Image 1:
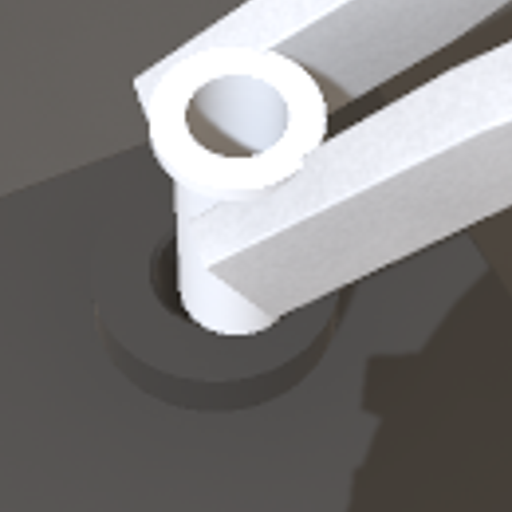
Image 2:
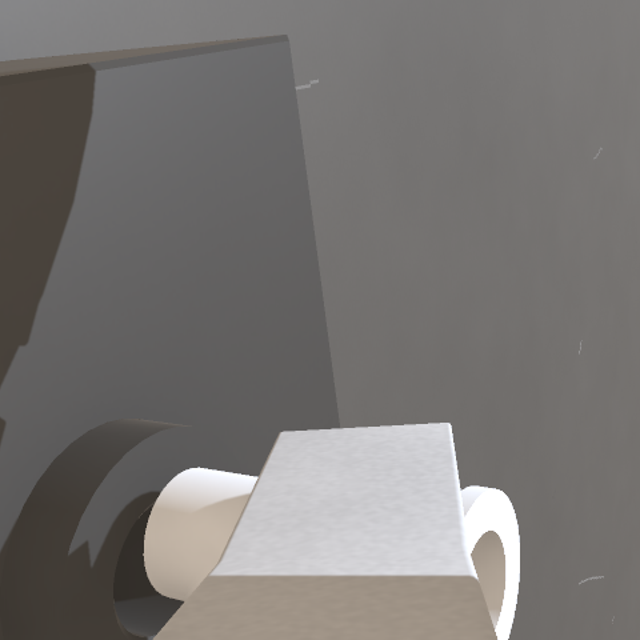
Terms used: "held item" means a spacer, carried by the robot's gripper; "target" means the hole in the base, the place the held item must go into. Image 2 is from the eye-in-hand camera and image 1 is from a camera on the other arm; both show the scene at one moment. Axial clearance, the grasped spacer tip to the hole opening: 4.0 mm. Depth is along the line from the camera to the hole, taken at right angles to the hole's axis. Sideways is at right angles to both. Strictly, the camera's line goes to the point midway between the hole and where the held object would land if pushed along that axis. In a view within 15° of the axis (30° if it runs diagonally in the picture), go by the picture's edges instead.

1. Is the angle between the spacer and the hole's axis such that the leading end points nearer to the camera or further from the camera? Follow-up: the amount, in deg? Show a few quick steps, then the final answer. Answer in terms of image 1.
Leading end at (235, 285)
30 mm back along its center line: (237, 132)
If it were straight, that would be at (237, 132)
The difference has a component of 0.0 px nearer to the camera
At about 8.17 px/mm, that's 0.0 / 8.17 = 0.0 mm
Its back end leans asin(0.0 / 30) = 0° that way
So: 0°
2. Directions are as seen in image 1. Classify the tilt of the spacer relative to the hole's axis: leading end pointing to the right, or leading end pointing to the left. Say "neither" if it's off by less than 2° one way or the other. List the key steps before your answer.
Leading end at (235, 285)
30 mm back along its center line: (237, 132)
If it were straight, that would be at (237, 132)
The difference has a component of 0.0 px to the right
At about 10.06 px/mm, that's 0.0 / 10.06 = 0.0 mm
Its back end leans asin(0.0 / 30) = 0° that way
So: neither
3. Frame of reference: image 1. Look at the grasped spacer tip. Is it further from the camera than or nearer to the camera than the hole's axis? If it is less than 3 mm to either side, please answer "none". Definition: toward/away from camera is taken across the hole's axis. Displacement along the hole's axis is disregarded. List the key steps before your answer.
Image 1: leading end at (235, 285), hole at (215, 269)
Image 2: leading end at (187, 531), hole at (167, 567)
Let g be the gap along the axis, d the offset away from image 1's camera, and s the offset to the right in image 1
s ≈ 2.4 mm
In image 1 it looks -1.9 mm out along the axis: 0.51 g + 0.86 d - 0.01 s = -1.9
In image 2 it looks 1.0 mm out along the axis: 0.78 g + 0.16 d - 0.6 s = 1.0
Solving: g = 4.1 mm, d = -4.6 mm
So: nearer
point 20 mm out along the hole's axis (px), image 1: (214, 173)
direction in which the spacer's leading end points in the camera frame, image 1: [0.02, 0.55, 0.83]
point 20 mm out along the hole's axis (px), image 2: (328, 604)
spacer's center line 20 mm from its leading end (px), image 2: (356, 565)
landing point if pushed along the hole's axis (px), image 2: (157, 525)
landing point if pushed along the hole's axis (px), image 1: (235, 302)
